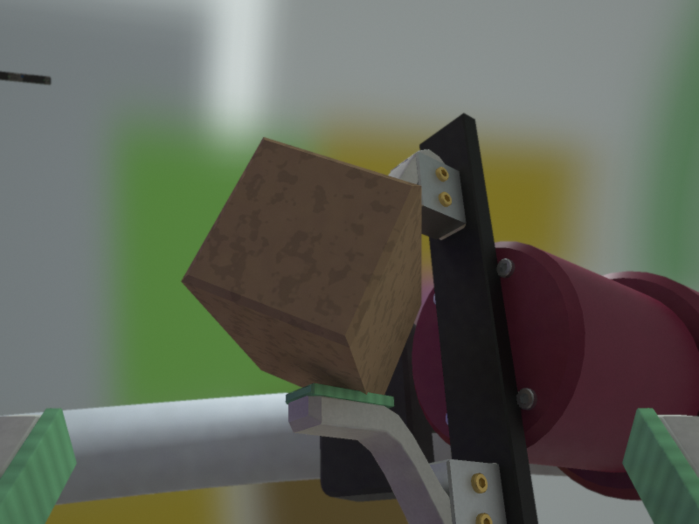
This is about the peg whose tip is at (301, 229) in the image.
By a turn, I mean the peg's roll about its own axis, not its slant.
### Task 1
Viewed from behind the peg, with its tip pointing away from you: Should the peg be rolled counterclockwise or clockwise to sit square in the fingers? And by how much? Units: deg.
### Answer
Clockwise, 26 degrees
